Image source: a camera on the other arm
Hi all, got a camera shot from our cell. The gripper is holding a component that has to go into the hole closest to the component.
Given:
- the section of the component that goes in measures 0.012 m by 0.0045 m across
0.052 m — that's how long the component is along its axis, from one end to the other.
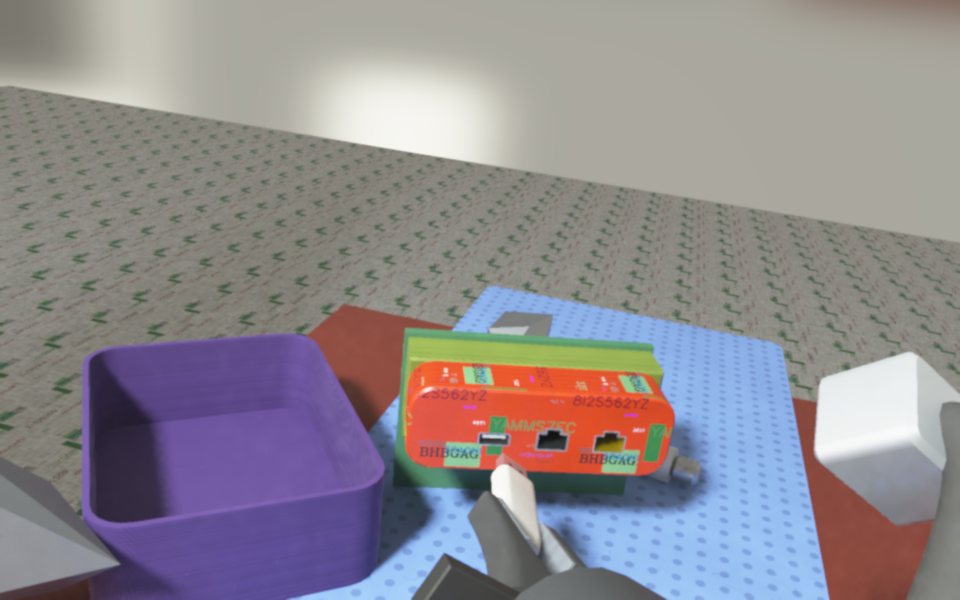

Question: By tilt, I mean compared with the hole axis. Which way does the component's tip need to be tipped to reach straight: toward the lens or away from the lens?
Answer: Toward the lens, by 5°.
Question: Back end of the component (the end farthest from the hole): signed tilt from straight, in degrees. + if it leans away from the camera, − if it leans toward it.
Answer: -5°
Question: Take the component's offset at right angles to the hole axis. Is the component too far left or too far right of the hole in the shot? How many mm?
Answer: Right, 5 mm
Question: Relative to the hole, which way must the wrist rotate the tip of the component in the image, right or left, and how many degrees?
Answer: Left, 4 degrees
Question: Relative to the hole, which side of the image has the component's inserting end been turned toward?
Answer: Right
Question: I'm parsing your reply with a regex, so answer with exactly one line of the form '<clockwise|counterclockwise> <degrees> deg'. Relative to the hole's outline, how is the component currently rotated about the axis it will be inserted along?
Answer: clockwise 33 deg
